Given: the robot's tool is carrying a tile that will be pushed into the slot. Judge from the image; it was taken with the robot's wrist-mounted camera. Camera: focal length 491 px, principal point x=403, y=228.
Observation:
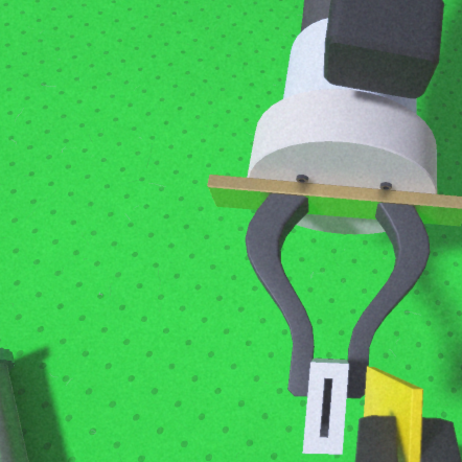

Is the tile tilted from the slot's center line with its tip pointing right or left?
left
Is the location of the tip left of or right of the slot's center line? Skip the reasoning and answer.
right
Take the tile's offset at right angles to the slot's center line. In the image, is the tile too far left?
No
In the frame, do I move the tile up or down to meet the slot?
down
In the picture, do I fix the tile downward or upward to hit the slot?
Fix it downward in the picture.
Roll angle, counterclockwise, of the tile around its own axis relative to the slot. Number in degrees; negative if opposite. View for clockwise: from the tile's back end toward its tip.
0
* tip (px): x=368, y=397
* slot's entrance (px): x=326, y=407
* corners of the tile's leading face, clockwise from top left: x=366, y=366, x=374, y=366, x=370, y=429, x=362, y=428
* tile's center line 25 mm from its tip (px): x=382, y=410
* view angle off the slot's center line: 8°
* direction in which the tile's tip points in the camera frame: [-0.21, 0.20, 0.96]
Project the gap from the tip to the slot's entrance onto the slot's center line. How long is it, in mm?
Can't tell exactly when looking along the axis: probably 6 to 24 mm. A side view would help.
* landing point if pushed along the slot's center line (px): x=365, y=390
